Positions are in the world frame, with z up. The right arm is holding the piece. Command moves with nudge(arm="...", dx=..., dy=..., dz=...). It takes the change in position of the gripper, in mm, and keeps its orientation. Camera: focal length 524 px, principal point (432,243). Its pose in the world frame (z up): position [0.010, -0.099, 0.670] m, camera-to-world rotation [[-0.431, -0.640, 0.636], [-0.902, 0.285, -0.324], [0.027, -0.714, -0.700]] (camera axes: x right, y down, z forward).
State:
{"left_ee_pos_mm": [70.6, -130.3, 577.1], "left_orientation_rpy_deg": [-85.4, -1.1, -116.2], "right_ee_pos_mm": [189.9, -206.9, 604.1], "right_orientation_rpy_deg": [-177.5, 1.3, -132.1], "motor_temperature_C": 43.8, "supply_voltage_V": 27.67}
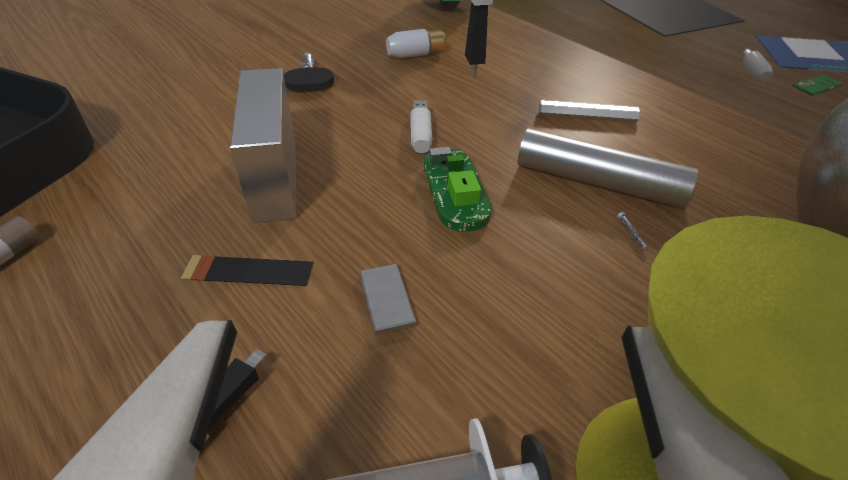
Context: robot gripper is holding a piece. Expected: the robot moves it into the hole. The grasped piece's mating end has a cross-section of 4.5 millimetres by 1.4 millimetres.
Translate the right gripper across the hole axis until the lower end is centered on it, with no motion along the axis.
nudge(arm="right", dx=-9.2, dy=5.5, dz=0.0)
